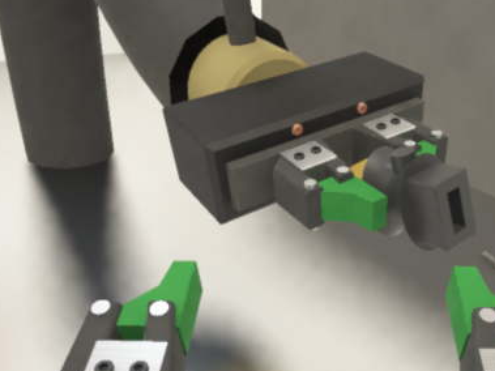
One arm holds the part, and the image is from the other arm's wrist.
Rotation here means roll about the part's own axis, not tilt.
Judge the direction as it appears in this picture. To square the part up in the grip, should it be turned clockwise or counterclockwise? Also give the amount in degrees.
Clockwise, 5 degrees

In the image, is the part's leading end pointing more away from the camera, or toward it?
Toward
